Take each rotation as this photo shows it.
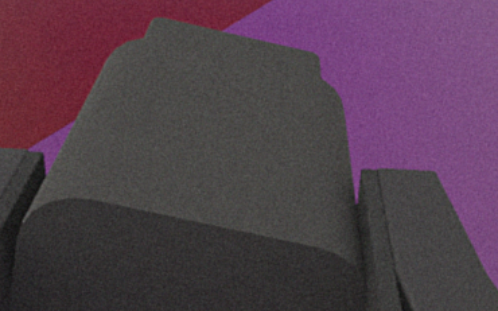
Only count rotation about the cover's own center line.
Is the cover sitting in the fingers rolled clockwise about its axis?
yes
